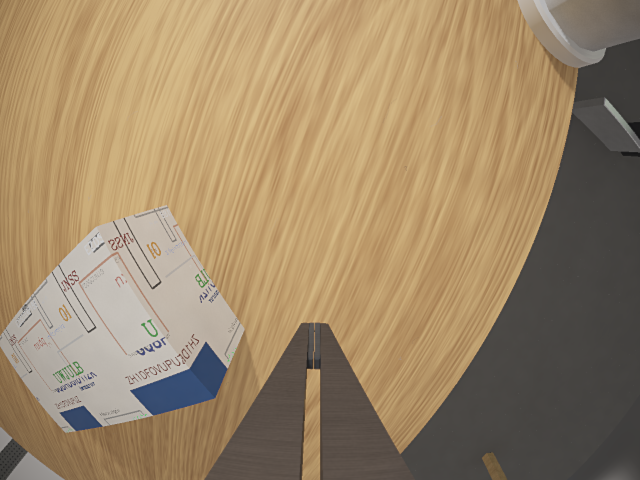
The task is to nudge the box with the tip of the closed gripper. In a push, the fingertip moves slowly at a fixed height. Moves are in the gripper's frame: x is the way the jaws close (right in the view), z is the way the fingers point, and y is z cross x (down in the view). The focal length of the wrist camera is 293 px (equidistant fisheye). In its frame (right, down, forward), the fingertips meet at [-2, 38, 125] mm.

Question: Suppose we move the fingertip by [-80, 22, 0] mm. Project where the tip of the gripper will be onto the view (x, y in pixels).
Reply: [160, 350]

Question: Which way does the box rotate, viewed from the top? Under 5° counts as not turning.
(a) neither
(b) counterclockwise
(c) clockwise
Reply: a

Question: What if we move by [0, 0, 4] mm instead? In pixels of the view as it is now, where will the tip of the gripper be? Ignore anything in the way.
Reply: [314, 322]

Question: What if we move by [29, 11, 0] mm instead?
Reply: [376, 347]

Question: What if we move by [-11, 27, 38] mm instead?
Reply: [296, 333]
